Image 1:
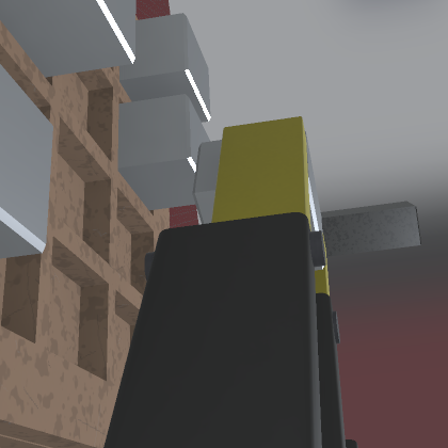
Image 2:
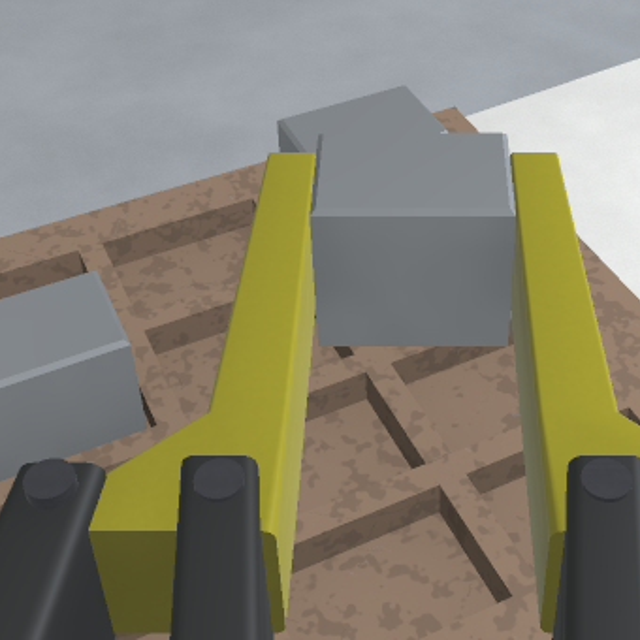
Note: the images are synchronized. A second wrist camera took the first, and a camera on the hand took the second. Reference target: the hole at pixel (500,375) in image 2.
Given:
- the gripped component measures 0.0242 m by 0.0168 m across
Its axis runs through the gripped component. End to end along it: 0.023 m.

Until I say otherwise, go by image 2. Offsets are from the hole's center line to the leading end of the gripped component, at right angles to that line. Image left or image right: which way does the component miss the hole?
Image left

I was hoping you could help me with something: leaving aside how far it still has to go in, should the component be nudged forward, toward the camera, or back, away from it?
back

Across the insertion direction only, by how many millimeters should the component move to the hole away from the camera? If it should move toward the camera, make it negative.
+7 mm

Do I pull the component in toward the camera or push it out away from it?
Push it out away from the camera, 7 mm.

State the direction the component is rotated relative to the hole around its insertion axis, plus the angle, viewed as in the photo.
clockwise, 27°
